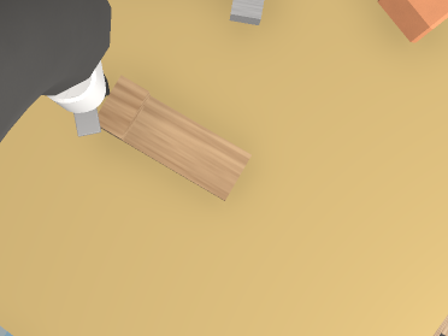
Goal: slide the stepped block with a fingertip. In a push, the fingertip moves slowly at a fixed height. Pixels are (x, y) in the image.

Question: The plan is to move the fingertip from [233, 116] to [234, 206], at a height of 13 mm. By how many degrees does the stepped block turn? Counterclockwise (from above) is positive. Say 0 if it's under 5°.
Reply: -29

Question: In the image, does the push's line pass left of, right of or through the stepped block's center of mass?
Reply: Right of it

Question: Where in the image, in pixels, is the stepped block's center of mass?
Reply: [160, 132]

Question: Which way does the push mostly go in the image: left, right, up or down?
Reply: down
